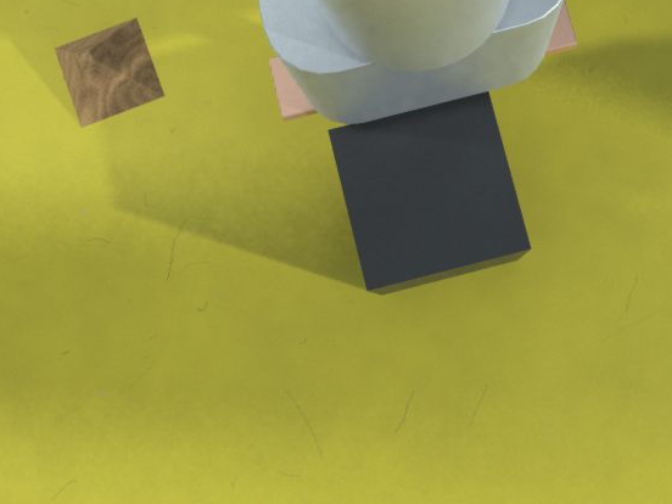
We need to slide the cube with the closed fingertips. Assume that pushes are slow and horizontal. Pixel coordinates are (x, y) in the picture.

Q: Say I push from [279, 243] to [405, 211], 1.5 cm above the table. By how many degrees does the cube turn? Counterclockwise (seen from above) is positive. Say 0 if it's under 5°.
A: 0
